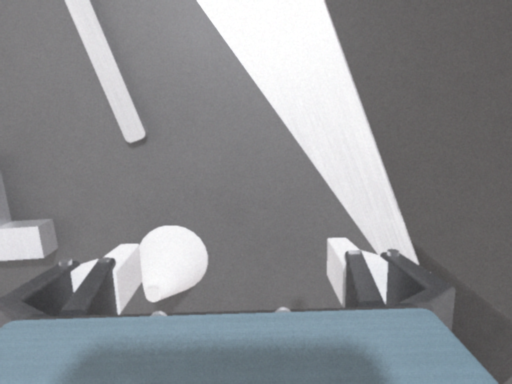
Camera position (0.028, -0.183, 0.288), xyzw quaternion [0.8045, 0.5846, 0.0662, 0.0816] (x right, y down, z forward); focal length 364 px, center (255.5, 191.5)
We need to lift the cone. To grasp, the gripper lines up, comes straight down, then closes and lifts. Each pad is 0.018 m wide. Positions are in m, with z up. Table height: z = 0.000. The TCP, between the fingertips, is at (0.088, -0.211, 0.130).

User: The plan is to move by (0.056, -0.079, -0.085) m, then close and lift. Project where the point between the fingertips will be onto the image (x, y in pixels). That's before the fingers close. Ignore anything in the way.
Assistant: (162, 314)

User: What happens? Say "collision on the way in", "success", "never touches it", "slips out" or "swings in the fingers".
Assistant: never touches it

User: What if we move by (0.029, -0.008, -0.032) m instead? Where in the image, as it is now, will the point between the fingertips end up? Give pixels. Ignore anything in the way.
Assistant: (239, 288)

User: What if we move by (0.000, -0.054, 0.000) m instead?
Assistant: (125, 293)
